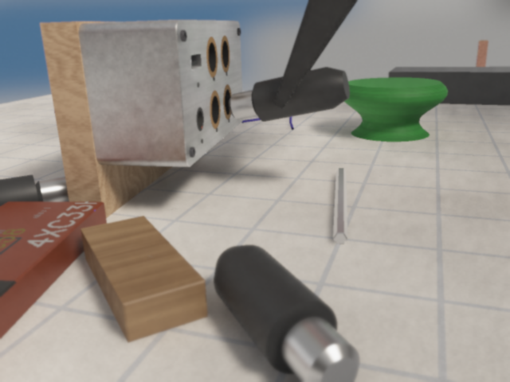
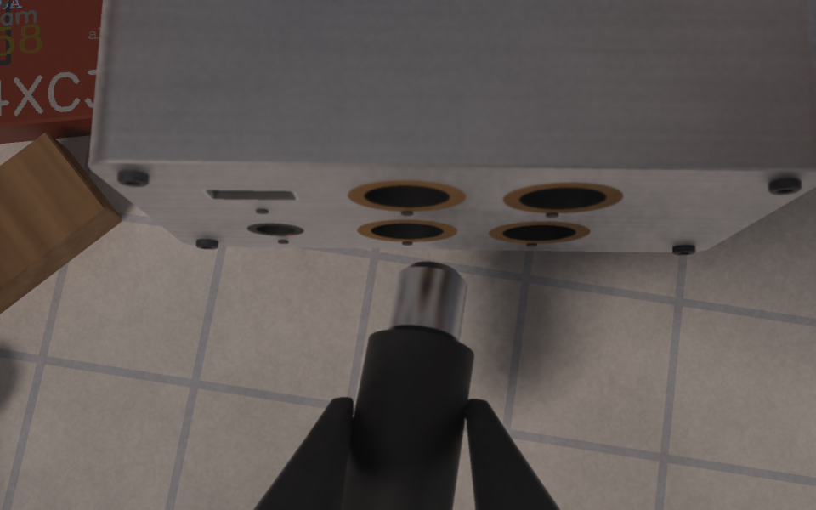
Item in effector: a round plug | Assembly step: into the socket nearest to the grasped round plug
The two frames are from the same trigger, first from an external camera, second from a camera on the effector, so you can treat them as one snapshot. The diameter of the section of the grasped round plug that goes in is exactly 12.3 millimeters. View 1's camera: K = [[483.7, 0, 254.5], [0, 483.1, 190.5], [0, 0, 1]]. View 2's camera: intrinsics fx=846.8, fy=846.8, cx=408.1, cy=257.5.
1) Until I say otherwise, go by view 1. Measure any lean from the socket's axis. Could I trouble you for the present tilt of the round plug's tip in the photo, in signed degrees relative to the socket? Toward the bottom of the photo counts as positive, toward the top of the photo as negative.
+10.4°
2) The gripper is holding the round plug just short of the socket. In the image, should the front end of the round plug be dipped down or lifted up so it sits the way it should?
up
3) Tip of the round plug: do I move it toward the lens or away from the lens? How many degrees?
Toward the lens, 10.7°
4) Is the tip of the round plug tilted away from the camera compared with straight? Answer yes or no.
yes
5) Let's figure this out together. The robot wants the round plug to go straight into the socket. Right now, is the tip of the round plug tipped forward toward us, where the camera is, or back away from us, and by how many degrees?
Back away from us, 10.7 degrees.
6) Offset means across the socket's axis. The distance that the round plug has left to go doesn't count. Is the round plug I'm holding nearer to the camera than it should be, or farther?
It's farther than it should be.
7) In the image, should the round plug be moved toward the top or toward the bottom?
Bottom
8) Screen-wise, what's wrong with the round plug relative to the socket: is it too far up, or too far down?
It's too far up on the screen.
